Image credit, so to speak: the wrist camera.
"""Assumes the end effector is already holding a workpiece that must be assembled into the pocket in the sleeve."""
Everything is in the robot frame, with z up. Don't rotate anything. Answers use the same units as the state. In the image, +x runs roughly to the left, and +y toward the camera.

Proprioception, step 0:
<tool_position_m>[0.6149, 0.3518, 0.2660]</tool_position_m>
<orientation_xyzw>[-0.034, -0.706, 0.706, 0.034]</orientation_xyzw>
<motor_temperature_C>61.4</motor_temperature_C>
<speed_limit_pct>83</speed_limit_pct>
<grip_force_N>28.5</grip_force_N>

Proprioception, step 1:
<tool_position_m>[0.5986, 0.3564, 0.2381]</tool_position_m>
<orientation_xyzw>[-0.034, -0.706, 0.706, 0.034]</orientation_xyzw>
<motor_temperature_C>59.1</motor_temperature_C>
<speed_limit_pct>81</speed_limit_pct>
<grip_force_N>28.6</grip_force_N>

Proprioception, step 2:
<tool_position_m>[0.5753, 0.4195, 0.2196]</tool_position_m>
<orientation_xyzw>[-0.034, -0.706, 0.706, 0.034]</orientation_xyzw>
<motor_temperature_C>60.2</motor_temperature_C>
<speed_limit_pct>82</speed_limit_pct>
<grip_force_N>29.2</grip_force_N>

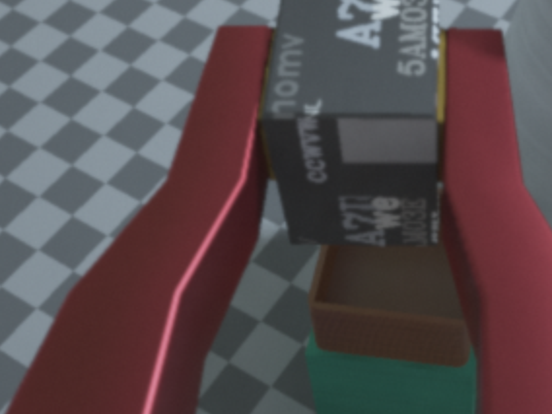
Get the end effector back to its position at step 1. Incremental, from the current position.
[0.0233, -0.0631, 0.0185]
